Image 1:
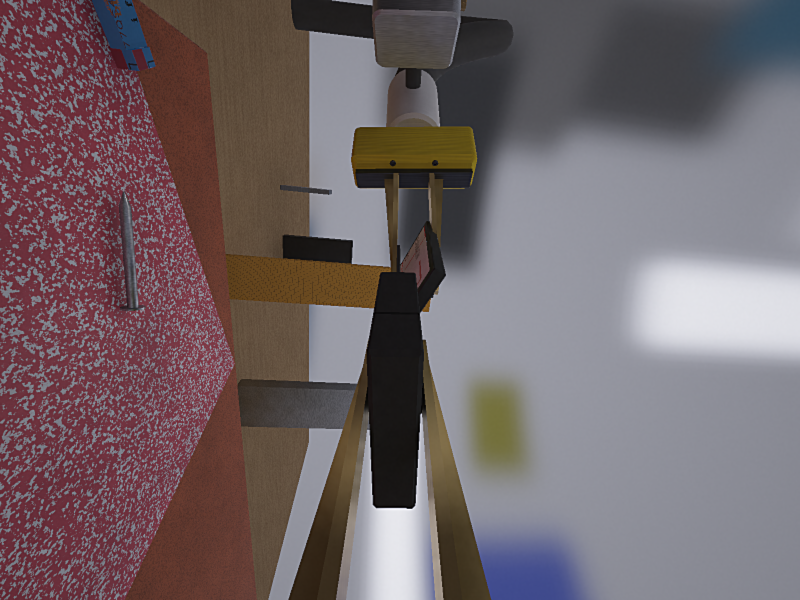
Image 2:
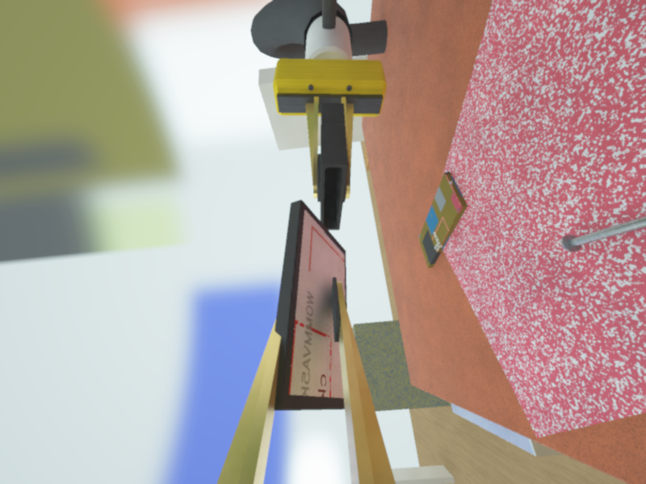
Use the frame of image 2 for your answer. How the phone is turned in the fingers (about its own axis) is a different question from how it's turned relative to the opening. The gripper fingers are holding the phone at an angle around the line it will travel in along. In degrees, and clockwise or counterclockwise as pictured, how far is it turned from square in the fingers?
29 degrees, counterclockwise
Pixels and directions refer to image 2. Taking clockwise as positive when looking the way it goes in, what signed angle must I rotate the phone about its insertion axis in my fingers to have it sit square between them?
29°
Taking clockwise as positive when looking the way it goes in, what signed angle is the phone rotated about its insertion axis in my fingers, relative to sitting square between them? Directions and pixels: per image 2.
-29°
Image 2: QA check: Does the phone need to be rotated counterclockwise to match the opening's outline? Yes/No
No
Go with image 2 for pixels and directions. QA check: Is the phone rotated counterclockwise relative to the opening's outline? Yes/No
Yes
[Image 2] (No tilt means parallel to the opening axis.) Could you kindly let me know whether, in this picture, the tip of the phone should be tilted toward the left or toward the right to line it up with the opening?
The tip should be tilted toward the left.
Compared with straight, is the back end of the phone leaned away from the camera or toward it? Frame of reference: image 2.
Toward the camera
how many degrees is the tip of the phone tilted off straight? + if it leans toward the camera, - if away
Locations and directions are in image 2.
-2°
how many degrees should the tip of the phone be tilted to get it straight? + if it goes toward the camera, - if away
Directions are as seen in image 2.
+2°
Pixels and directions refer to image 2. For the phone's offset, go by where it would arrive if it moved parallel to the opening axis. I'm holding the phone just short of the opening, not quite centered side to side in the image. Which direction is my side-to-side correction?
Rightward.
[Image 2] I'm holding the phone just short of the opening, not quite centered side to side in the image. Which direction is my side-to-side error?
Leftward.
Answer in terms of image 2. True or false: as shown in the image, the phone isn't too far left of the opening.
False
